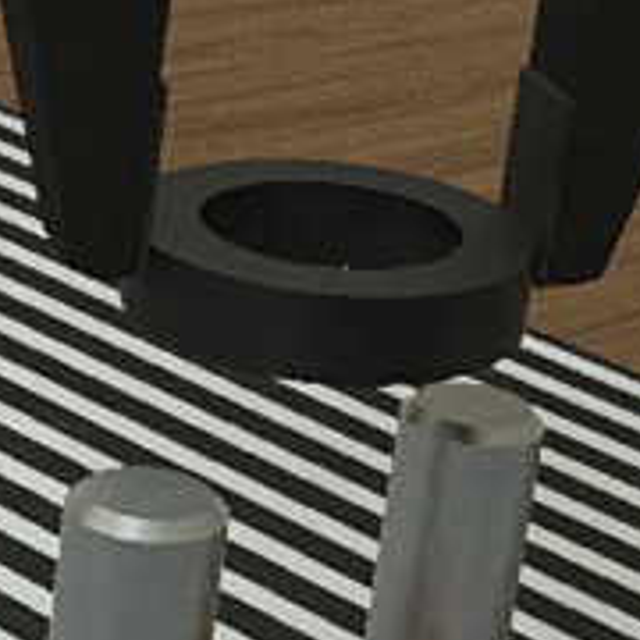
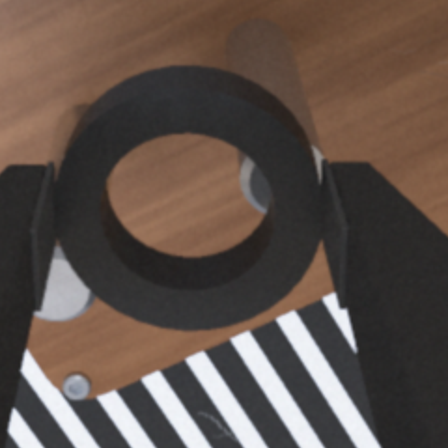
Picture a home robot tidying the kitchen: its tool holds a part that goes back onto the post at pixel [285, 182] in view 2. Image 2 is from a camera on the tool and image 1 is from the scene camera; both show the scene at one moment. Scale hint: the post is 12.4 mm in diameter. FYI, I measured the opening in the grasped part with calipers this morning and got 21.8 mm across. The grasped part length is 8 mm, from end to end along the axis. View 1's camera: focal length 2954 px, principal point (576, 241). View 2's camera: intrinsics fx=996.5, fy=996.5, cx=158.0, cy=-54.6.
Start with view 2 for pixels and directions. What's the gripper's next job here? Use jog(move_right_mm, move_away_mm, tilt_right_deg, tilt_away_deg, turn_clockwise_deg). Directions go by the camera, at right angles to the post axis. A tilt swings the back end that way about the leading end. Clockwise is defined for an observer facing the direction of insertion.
jog(12.9, 5.0, 2, 0, 0)
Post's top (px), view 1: (475, 404)
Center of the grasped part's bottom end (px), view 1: (323, 310)
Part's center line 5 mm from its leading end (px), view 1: (329, 253)
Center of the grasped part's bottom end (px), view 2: (189, 183)
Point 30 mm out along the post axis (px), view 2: (312, 316)
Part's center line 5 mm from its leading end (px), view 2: (188, 203)
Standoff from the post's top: 7.0 mm
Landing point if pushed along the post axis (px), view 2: (188, 158)
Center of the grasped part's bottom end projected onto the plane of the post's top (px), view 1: (312, 387)
